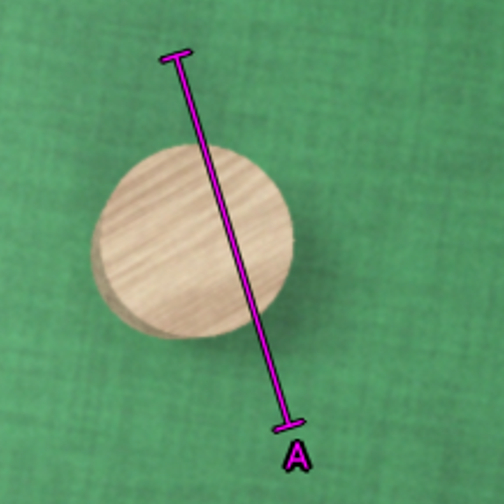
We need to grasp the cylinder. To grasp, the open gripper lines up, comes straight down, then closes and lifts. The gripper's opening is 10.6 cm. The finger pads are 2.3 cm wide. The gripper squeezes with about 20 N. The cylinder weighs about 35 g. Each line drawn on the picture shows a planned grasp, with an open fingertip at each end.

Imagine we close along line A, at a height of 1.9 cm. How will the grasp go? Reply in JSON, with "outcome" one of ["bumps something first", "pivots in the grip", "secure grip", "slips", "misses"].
{"outcome": "secure grip"}
